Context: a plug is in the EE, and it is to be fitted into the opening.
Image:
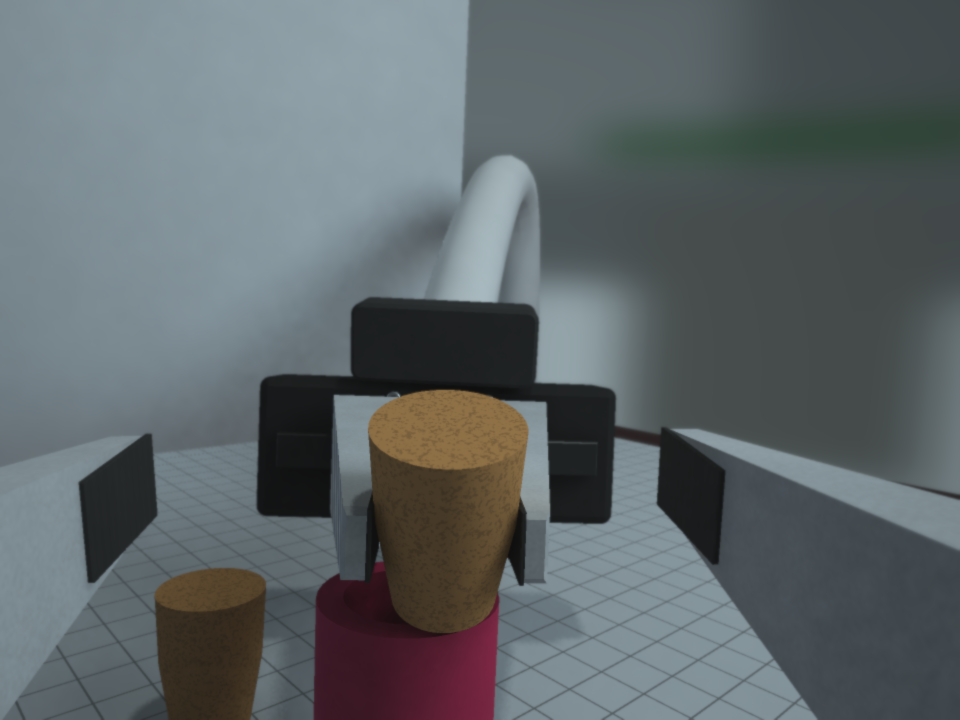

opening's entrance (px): (408, 594)
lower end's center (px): (443, 593)
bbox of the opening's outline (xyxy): [343, 569, 472, 624]
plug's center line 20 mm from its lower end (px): (445, 517)
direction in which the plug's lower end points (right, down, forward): [-0.04, 0.91, 0.42]
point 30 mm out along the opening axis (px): (413, 465)
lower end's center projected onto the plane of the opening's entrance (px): (442, 614)
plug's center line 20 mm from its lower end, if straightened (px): (447, 503)
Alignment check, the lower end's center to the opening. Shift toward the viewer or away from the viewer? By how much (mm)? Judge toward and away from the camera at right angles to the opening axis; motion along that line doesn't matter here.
10 mm away
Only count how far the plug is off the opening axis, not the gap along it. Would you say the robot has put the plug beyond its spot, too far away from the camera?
No
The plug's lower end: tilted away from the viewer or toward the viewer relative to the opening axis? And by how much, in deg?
19° away
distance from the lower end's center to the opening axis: 12 mm
